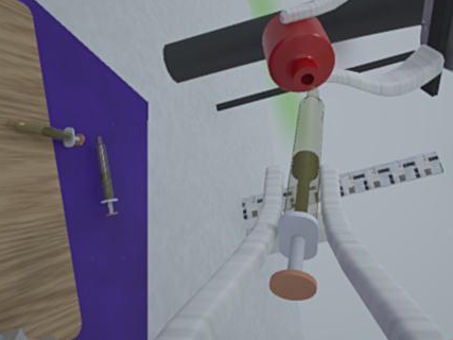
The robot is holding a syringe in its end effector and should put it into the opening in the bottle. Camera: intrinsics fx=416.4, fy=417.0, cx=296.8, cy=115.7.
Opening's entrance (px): [307, 79]
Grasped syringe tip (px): [313, 91]
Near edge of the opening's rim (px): [305, 74]
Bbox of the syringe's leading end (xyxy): [307, 86, 318, 95]
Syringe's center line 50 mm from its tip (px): [304, 174]
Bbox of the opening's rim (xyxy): [300, 73, 314, 85]
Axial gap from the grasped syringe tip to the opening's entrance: 11.5 mm
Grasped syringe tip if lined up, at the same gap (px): [312, 93]

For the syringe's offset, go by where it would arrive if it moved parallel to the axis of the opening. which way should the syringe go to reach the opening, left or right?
left

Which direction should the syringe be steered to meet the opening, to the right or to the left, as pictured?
It should be steered to the left.

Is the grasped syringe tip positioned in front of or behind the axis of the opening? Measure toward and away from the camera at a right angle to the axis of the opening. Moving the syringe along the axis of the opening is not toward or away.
In front

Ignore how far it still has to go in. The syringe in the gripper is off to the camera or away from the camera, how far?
To the camera, 1.0 mm.

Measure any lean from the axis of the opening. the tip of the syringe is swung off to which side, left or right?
right

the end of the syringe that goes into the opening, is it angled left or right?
right
